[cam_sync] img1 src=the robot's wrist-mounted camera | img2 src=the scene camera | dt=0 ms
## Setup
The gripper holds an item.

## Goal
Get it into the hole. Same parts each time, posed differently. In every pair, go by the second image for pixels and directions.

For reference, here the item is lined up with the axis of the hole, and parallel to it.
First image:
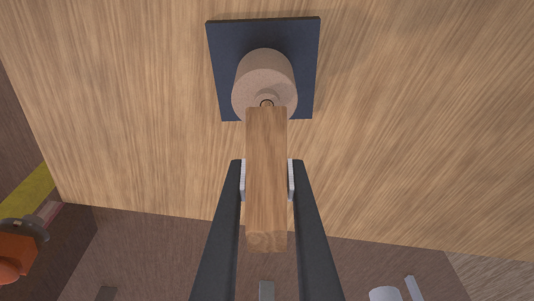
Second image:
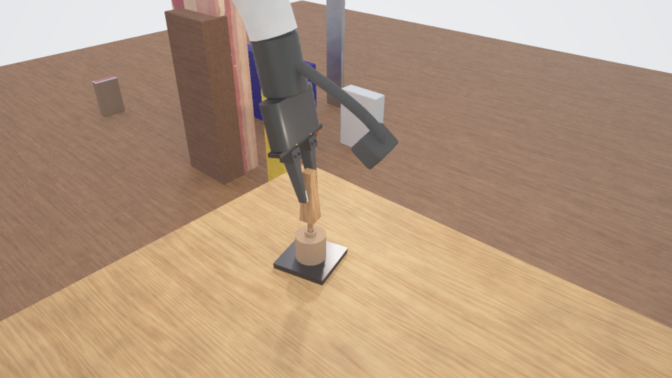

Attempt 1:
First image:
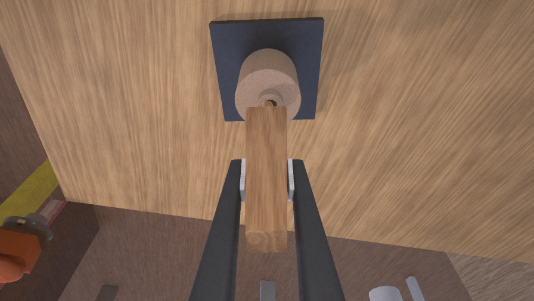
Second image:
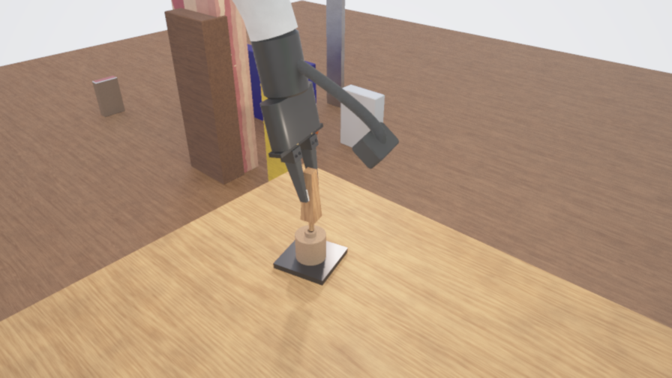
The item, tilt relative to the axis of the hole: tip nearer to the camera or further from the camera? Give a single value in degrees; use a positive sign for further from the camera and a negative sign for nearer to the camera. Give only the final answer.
0
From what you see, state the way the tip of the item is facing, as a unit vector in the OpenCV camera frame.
[0.00, 0.84, 0.54]
